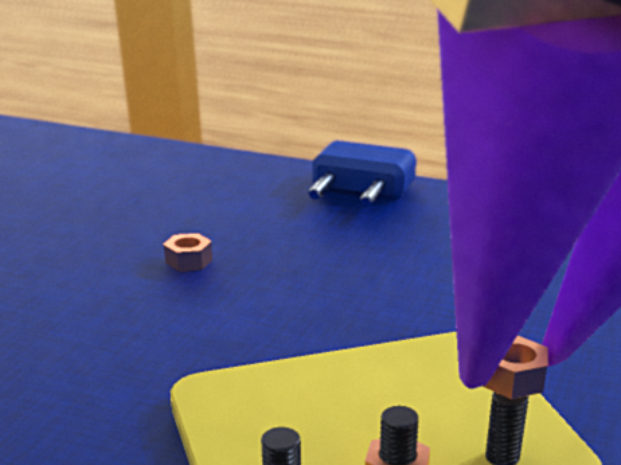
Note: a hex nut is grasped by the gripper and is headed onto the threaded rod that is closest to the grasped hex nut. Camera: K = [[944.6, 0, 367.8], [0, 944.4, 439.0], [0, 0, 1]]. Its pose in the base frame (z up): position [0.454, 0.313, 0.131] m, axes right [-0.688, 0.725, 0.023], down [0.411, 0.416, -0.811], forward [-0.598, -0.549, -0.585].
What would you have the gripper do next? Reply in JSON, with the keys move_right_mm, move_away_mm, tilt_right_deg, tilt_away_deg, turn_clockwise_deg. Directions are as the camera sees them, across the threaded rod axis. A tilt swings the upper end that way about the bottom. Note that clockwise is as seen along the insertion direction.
{"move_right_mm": -0.1, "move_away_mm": -0.1, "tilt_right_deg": 0, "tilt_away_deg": 0, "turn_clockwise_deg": 0}
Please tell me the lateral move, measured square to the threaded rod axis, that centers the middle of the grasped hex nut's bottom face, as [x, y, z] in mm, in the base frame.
[0.1, 0.0, 0.0]
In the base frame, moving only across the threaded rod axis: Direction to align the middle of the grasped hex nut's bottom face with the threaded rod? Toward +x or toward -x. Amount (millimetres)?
+x, 0.1 mm
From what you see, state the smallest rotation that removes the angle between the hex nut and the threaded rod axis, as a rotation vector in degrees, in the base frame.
[0, 0, 0]
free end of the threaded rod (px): (510, 394)
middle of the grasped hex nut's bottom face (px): (512, 381)
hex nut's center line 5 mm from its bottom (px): (515, 360)
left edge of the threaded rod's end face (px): (492, 392)
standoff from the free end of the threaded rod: 3.4 mm
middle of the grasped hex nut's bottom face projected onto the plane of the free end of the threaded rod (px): (511, 394)
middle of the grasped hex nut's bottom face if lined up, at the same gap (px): (512, 381)
